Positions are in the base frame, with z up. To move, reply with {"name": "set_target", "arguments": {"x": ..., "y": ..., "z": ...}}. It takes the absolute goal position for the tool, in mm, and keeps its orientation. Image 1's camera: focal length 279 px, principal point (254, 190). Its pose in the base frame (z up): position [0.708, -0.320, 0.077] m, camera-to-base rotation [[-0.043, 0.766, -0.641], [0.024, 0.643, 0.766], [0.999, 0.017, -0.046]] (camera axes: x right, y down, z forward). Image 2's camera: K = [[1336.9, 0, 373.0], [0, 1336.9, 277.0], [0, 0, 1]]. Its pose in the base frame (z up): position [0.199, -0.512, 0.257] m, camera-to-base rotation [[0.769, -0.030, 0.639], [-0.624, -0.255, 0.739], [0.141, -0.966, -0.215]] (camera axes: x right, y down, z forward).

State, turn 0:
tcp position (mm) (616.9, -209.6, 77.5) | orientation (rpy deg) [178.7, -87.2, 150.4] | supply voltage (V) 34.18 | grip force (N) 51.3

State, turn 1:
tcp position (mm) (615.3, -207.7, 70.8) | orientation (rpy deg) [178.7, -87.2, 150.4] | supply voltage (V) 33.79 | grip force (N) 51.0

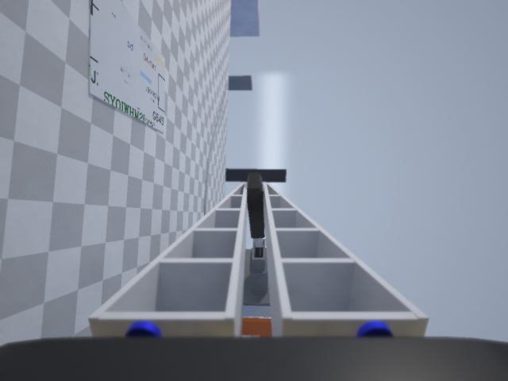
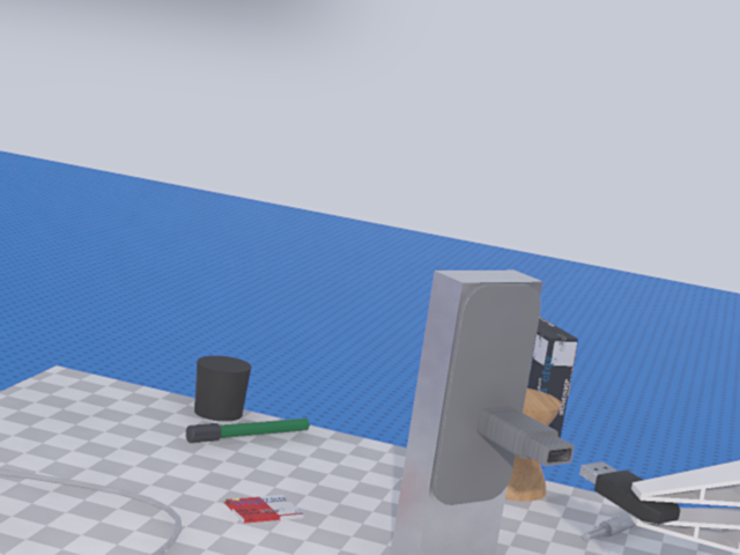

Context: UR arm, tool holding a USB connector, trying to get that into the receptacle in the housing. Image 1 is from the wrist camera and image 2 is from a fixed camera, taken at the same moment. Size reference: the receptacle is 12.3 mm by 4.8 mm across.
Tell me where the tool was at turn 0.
(616.9, -209.6, 77.5)
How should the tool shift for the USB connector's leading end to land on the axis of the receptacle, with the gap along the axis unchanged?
{"name": "set_target", "arguments": {"x": 611.7, "y": -207.4, "z": 70.6}}
